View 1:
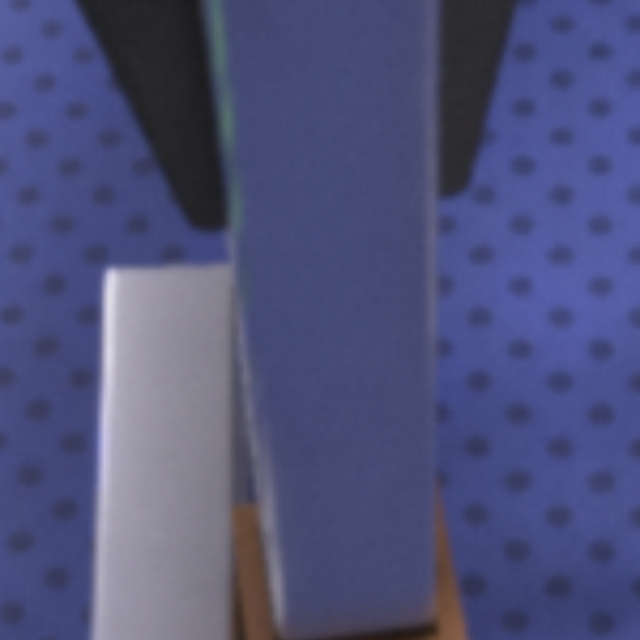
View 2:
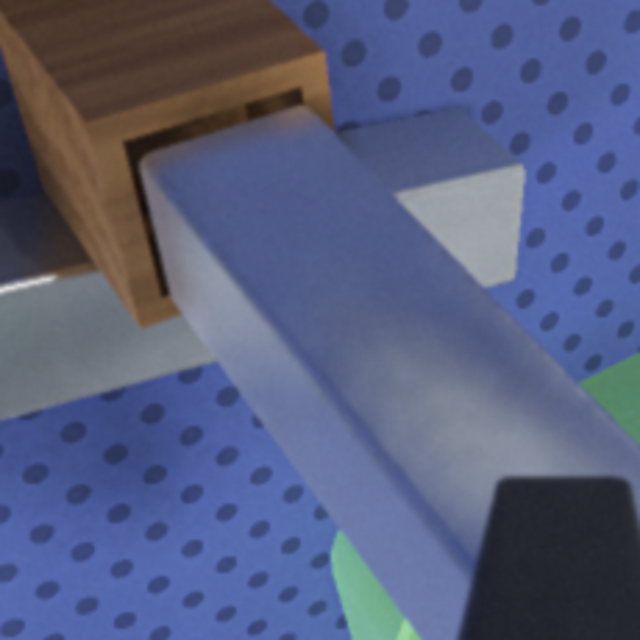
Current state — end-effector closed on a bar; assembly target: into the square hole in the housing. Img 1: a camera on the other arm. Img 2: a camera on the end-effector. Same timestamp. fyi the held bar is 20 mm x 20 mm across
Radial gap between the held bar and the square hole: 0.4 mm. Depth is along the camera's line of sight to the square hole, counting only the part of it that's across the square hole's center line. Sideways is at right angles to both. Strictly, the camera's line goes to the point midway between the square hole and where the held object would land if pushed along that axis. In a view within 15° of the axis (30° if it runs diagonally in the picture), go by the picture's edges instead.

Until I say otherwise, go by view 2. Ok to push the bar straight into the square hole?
Yes. It's lined up and straight, so slide it straight in.

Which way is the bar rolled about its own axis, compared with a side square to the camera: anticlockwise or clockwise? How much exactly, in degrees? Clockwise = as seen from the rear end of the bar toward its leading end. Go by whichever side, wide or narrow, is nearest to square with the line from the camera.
25° clockwise

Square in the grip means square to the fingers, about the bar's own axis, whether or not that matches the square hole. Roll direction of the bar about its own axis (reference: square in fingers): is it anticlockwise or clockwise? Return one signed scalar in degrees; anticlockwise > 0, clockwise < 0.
0
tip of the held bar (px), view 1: [346, 566]
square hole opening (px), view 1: [347, 579]
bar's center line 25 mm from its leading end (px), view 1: [339, 448]
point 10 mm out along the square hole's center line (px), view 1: [344, 535]
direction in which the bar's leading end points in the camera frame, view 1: [0.08, 0.45, 0.89]
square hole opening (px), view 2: [230, 194]
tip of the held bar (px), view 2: [240, 207]
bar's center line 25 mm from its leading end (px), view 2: [341, 326]
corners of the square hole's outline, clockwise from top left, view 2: [122, 141], [301, 85], [323, 240], [161, 298]
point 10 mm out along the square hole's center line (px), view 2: [267, 238]
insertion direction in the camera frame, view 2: [-0.54, -0.61, 0.58]
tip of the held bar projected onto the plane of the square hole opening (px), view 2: [230, 194]
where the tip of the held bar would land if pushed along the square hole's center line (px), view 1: [347, 579]
